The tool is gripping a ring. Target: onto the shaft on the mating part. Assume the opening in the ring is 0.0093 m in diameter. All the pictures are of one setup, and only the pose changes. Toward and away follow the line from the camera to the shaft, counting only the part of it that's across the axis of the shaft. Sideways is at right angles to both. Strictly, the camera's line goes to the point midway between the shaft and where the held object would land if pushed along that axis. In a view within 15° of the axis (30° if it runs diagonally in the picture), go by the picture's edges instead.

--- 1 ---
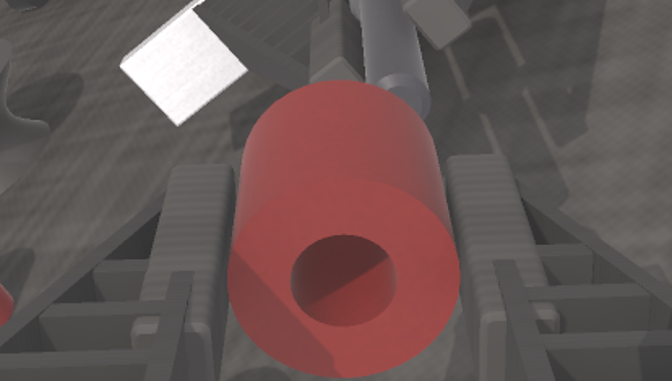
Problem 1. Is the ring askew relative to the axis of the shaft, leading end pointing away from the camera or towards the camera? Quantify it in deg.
1° towards
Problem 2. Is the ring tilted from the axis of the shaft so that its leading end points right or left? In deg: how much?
0°
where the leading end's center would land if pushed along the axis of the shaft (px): [338, 100]

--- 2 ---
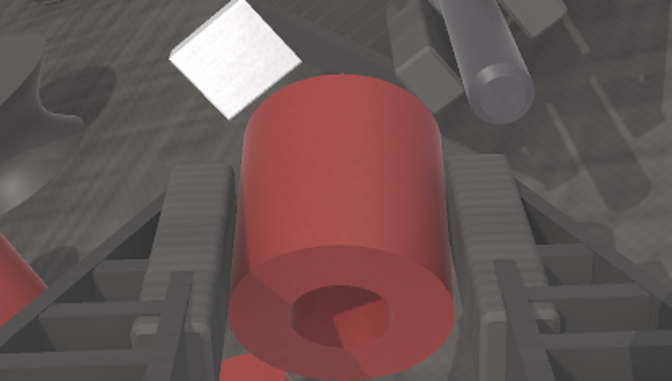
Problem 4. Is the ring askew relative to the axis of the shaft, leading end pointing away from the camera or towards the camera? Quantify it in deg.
20° towards
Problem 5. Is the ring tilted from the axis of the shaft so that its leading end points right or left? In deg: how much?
6° right
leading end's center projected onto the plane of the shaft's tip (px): [340, 99]

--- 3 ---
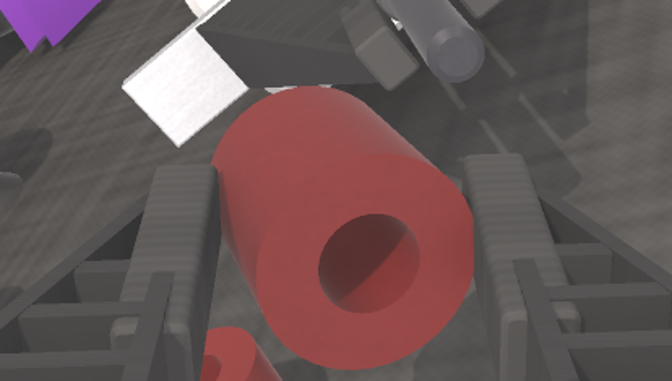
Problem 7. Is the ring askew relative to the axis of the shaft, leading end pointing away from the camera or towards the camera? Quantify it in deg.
5° towards
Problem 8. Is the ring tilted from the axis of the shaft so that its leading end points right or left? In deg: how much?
11° left
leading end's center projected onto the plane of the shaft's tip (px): [288, 102]

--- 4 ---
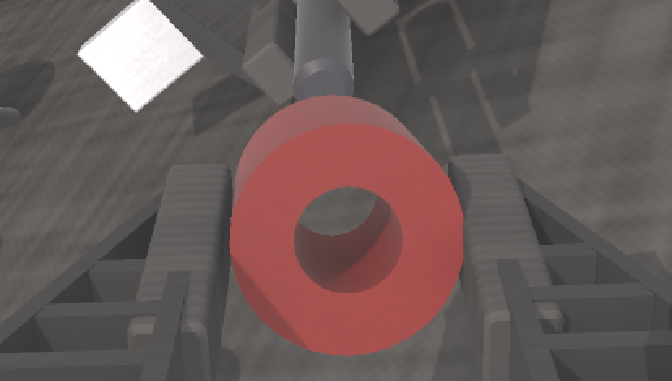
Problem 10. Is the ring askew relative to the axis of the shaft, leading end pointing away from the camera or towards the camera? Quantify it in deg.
17° away
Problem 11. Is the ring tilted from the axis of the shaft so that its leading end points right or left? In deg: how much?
3° left
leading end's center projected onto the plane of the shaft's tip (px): [330, 101]

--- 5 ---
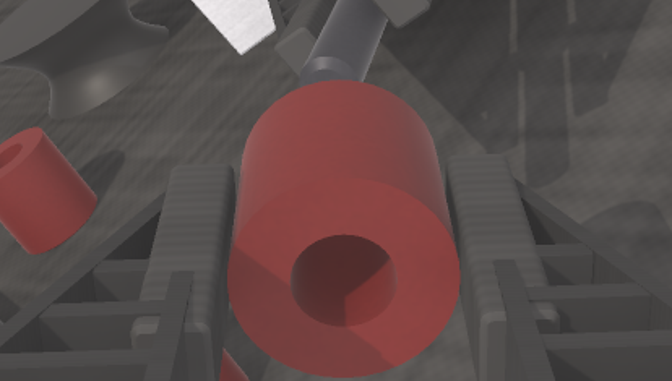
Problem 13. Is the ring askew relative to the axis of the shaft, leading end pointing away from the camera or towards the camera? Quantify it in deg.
9° away
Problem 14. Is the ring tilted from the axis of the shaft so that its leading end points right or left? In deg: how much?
10° left
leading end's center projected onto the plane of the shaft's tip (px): [376, 73]

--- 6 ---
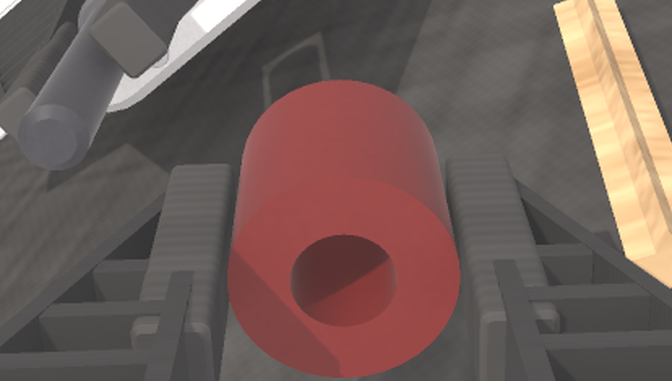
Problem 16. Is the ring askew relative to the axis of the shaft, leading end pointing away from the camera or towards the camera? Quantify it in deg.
3° towards
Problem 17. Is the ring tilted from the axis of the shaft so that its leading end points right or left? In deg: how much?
1° left
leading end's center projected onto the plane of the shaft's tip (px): [339, 161]

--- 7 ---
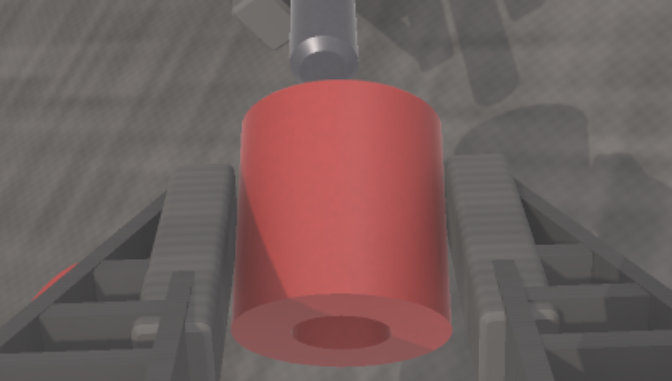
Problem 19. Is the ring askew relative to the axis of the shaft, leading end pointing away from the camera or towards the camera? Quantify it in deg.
22° towards
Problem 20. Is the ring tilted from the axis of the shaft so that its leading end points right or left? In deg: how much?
2° right
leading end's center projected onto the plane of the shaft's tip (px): [339, 70]

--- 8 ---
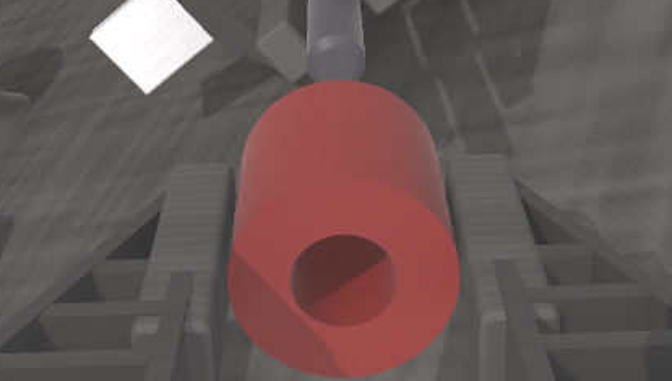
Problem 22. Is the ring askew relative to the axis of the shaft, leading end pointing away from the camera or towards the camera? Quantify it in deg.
0°
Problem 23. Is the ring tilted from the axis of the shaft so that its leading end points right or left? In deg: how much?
0°
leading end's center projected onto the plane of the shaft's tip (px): [336, 66]
